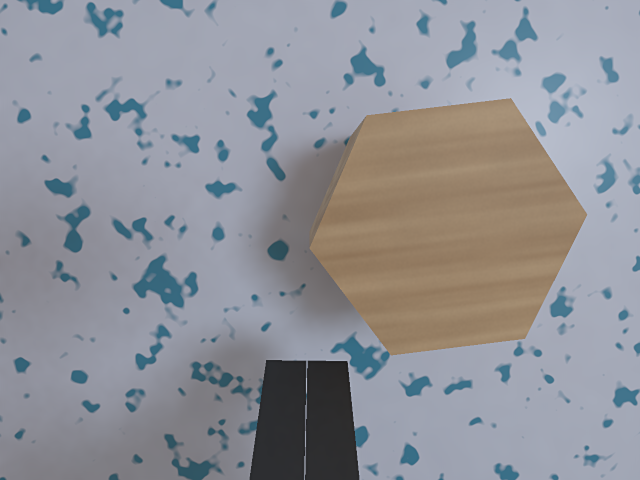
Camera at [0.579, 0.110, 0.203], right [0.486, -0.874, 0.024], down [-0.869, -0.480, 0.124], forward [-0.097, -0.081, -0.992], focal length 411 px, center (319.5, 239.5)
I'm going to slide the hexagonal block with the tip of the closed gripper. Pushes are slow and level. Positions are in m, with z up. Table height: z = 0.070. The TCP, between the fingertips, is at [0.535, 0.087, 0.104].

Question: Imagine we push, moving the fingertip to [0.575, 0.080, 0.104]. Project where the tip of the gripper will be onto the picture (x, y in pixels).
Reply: [412, 262]

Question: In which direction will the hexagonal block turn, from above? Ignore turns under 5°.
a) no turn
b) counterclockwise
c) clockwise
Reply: a

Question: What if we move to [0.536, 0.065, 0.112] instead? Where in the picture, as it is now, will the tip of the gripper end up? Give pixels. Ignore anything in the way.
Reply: [390, 441]

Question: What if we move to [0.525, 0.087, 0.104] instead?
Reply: [287, 419]

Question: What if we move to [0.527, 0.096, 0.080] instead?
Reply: [272, 356]

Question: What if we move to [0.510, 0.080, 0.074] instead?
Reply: [289, 413]
